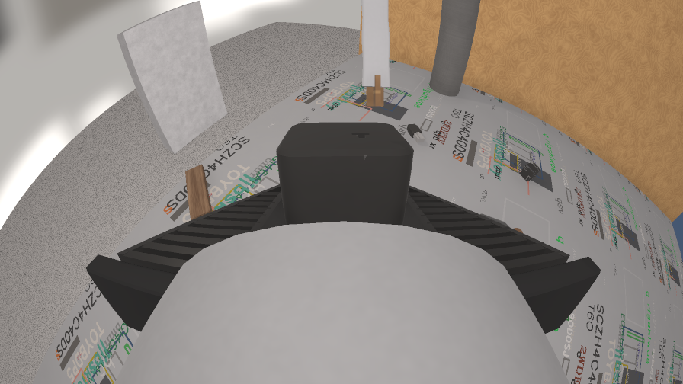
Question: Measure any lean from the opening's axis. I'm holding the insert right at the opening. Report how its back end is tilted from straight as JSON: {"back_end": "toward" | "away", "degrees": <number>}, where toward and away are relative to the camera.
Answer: {"back_end": "away", "degrees": 9.2}
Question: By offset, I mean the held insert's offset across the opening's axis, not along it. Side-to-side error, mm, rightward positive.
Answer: 4 mm
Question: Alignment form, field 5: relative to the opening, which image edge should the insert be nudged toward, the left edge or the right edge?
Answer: Left edge
